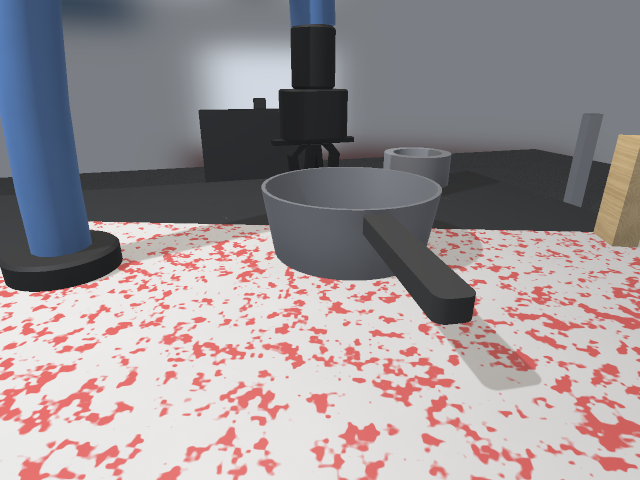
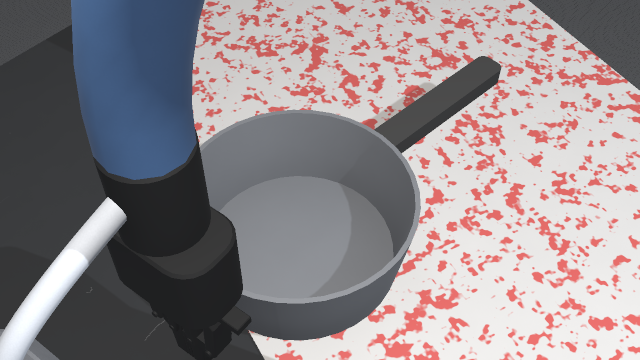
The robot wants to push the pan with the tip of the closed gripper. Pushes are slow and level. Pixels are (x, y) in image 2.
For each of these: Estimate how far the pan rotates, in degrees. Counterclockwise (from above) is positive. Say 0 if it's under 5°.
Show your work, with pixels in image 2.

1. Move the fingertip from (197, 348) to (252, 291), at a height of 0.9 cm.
Center of mass: (305, 226)
Looking along the push, its line passes 0.1 cm left of the center of mass.
That leaves almost no lever to turn it.
Answer: 0
